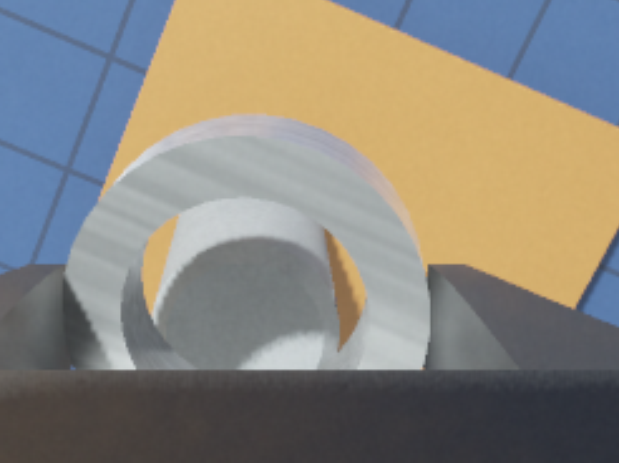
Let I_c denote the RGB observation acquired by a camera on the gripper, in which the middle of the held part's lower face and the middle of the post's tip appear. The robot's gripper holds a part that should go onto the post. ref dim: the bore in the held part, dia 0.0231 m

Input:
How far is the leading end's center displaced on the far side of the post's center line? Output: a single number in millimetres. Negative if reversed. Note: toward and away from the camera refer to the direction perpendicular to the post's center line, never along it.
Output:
-12.1
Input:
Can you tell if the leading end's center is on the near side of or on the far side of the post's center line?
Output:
Near side
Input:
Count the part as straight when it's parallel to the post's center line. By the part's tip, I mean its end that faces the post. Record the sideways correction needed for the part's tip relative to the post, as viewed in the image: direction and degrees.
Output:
Left, 4°
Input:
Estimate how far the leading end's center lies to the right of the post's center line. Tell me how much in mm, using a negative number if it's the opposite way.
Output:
0.7
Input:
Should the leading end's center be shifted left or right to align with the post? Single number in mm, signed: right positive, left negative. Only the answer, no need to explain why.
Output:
-0.7
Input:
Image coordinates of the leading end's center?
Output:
(254,281)
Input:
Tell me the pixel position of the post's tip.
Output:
(244,338)
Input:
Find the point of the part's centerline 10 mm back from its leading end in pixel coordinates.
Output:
(245,313)
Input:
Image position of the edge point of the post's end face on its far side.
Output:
(241,410)
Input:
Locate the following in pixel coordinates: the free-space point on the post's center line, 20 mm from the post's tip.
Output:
(241,411)
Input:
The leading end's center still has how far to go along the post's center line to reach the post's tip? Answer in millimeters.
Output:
14.6 mm
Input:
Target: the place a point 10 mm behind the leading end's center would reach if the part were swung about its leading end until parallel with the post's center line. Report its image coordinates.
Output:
(252,315)
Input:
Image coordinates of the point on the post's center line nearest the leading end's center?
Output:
(242,389)
